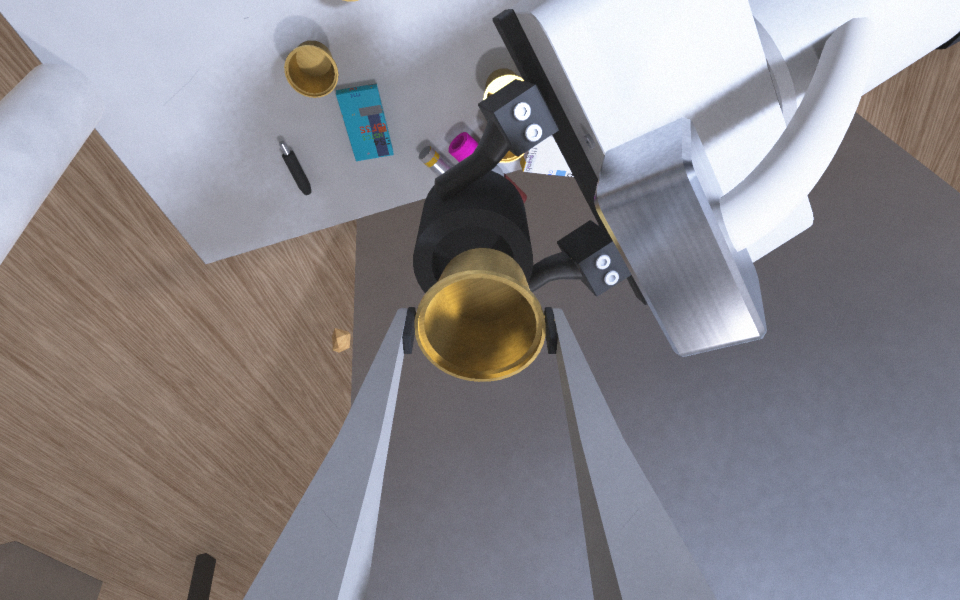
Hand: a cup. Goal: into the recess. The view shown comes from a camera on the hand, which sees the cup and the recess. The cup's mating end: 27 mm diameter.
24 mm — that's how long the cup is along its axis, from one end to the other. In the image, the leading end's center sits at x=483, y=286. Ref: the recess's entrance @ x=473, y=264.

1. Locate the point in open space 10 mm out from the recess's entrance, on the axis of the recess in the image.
x=472, y=278

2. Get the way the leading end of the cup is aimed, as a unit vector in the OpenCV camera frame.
[0.05, -0.53, 0.85]

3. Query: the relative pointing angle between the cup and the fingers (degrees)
3°

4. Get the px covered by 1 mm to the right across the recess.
2.8

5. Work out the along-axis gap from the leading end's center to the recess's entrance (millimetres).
25.6 mm

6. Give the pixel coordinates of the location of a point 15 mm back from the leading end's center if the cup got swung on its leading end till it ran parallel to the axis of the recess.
x=483, y=312

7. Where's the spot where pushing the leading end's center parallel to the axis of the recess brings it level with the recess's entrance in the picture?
x=483, y=249

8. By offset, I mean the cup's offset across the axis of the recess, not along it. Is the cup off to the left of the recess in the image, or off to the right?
It's off to the right.

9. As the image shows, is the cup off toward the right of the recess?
Yes

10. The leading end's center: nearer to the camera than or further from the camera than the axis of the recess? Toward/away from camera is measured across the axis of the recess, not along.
Nearer
